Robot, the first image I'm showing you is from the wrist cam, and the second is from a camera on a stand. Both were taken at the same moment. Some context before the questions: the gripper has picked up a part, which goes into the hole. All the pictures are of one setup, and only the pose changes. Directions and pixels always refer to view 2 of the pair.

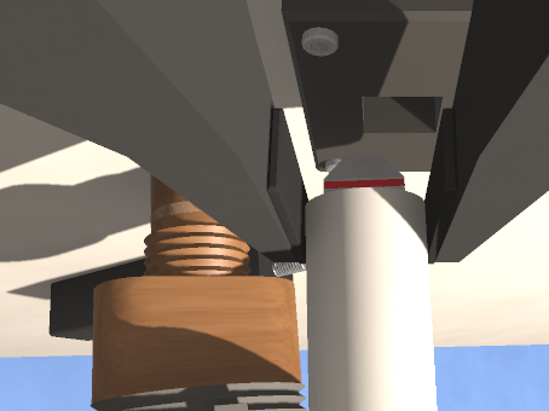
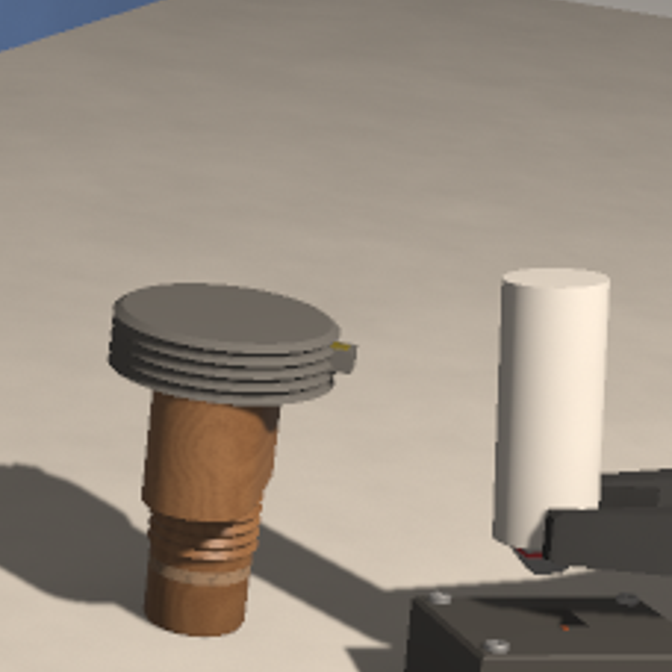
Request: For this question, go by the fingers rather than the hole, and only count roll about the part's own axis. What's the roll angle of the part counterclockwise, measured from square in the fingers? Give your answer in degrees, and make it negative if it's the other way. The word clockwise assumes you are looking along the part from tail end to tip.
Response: 0
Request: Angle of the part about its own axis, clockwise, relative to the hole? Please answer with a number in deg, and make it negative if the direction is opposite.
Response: 0
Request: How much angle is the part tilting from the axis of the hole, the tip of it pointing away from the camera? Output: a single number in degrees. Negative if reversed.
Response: 4
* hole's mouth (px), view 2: [549, 617]
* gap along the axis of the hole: 10.1 mm

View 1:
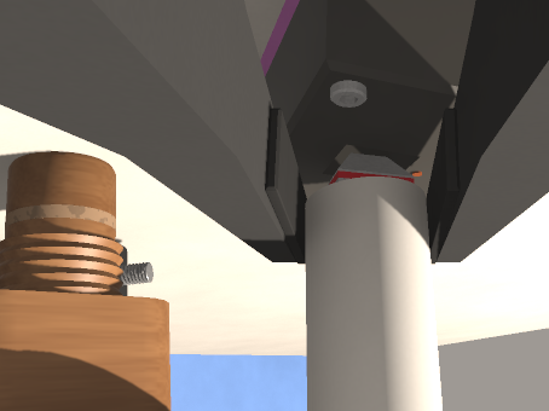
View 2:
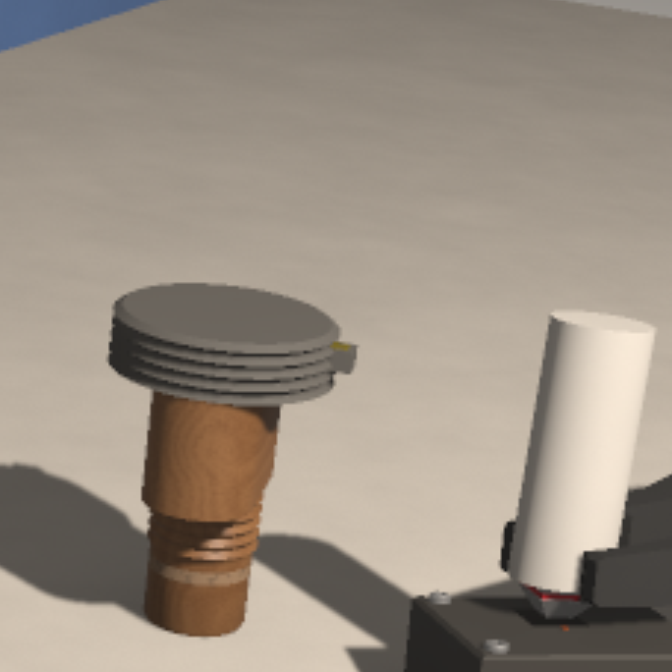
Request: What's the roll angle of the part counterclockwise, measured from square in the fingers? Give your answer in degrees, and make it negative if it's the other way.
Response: -19
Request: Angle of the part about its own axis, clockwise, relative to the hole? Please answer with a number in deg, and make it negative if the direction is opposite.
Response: -2
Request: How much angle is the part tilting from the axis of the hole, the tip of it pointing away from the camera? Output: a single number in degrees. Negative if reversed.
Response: 0
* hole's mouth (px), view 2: [549, 617]
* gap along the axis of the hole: 0.5 mm

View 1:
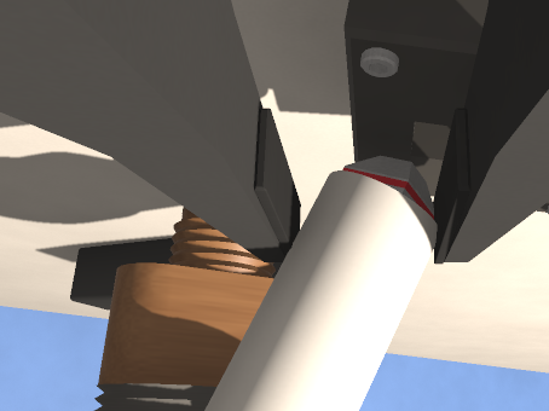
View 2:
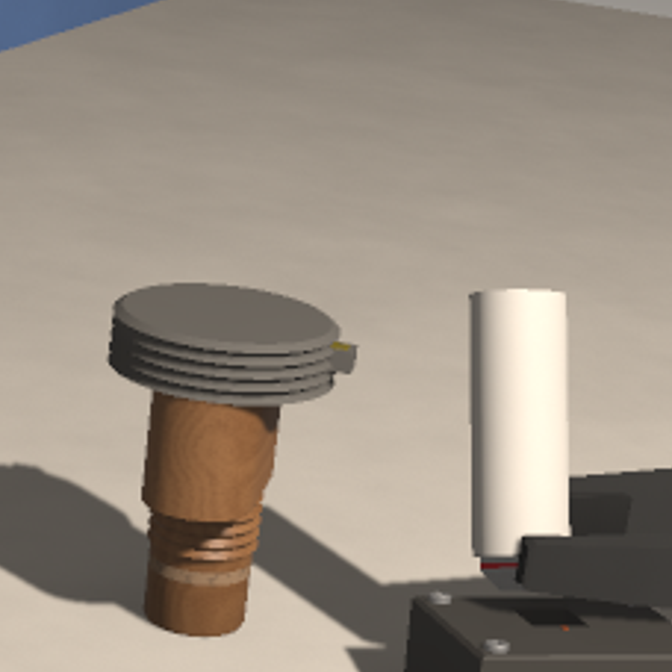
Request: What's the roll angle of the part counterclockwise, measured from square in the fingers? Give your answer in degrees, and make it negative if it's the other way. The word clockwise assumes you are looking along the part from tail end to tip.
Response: 28
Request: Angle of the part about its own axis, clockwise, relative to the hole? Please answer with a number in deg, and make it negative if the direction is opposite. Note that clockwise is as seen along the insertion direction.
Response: -28
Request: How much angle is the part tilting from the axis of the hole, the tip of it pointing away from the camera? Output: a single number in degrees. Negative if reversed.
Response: -15
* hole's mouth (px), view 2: [549, 617]
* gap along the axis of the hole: 4.2 mm

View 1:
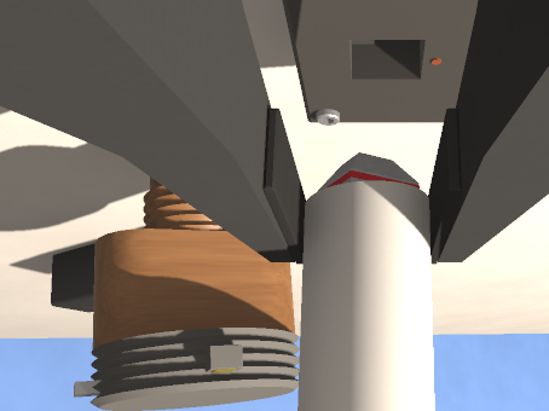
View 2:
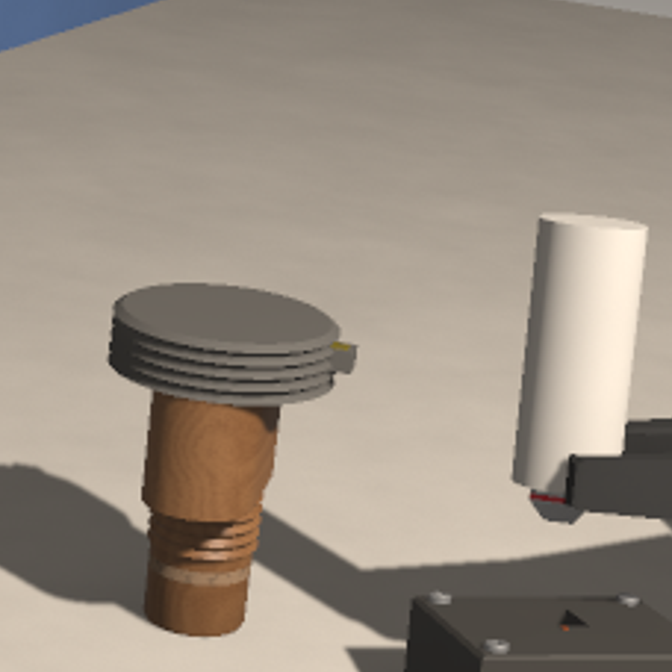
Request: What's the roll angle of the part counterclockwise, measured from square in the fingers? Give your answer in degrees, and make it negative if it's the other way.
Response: -31
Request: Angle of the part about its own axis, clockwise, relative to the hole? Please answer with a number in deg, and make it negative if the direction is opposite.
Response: 31
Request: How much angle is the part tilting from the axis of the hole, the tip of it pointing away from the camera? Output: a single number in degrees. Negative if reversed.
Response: 0
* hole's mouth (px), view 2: [549, 617]
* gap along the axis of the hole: 23.9 mm

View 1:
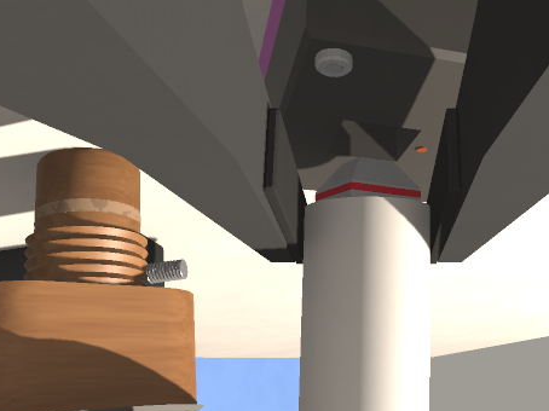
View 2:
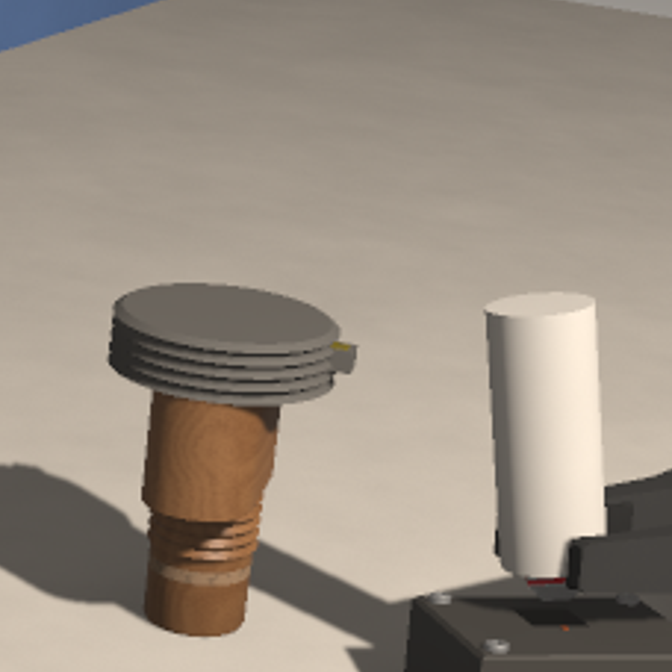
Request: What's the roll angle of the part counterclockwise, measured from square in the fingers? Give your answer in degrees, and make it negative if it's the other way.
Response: -31
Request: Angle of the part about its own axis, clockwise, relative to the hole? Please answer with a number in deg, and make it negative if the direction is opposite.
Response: 14
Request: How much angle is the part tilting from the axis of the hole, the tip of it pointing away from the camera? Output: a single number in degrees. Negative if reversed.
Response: 6
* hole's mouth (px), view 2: [549, 617]
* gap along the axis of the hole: 5.3 mm
